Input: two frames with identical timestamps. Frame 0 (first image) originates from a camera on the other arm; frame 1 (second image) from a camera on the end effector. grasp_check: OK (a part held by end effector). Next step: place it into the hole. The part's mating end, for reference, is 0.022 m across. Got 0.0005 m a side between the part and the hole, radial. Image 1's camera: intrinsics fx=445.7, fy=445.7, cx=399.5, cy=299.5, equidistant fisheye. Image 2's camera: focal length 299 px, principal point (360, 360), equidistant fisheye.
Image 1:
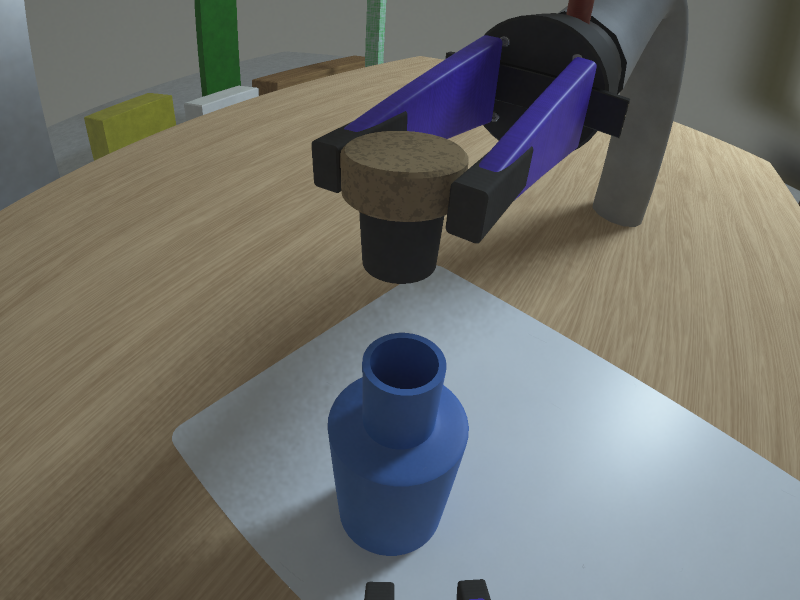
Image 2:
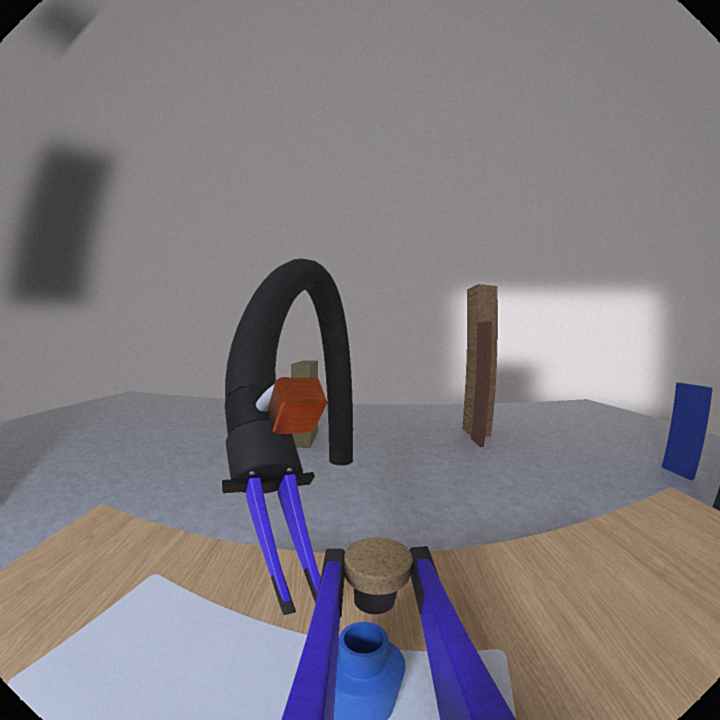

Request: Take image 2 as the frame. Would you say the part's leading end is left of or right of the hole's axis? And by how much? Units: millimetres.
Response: 4.4 mm right
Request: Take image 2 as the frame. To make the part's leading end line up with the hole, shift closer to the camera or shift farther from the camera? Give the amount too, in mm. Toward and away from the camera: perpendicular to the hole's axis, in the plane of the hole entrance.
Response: 0.5 mm closer
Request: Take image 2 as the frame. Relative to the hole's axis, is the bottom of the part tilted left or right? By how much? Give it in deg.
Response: 1° left
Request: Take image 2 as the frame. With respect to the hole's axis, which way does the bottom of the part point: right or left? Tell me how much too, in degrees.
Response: 1° left
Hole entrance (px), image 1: (404, 362)
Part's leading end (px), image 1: (399, 261)
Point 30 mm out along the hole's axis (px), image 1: (411, 291)
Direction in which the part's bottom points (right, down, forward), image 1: [-0.04, 0.77, 0.64]
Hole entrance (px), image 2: (363, 638)
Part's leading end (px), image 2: (374, 600)
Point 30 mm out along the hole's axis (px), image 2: (365, 610)
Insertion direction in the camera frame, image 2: [-0.02, 1.00, 0.06]
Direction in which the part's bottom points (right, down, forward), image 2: [-0.04, 1.00, 0.06]
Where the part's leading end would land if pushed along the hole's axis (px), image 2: (371, 638)
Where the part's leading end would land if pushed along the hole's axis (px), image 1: (393, 357)
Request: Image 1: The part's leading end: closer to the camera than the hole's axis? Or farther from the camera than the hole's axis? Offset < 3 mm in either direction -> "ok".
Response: ok
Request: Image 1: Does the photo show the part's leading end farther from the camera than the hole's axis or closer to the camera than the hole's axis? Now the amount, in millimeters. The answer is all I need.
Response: 1.9 mm farther
